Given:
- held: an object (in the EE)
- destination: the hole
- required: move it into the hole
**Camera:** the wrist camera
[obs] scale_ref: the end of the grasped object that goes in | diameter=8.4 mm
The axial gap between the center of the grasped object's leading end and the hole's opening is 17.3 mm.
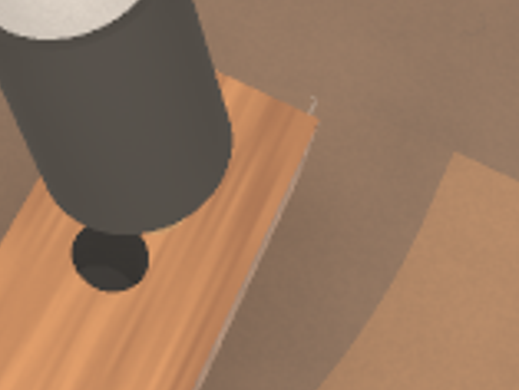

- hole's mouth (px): [110, 255]
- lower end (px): [155, 199]
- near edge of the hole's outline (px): [101, 290]
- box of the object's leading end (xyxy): [118, 166, 193, 234]
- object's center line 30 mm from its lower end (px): [93, 36]
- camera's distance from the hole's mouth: 20.8 cm
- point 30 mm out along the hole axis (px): [143, 110]
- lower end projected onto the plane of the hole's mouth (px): [135, 278]
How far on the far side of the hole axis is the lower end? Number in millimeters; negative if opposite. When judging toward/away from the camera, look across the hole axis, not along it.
-2
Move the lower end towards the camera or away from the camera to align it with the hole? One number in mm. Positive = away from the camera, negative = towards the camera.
+2
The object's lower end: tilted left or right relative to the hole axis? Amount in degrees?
right, 18 degrees
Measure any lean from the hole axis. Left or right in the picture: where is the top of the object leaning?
Left
